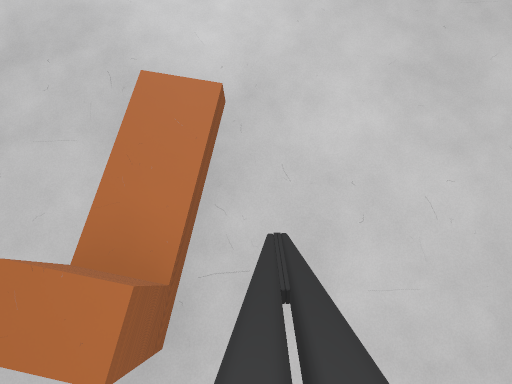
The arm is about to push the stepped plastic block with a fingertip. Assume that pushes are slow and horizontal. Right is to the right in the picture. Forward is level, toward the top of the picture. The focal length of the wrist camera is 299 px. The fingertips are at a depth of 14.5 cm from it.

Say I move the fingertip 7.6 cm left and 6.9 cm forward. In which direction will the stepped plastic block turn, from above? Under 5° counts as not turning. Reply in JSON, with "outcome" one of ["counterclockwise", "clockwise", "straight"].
{"outcome": "counterclockwise"}

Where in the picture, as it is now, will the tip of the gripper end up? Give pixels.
(137, 113)

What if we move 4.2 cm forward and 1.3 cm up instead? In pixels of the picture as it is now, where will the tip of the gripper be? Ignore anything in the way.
(276, 147)
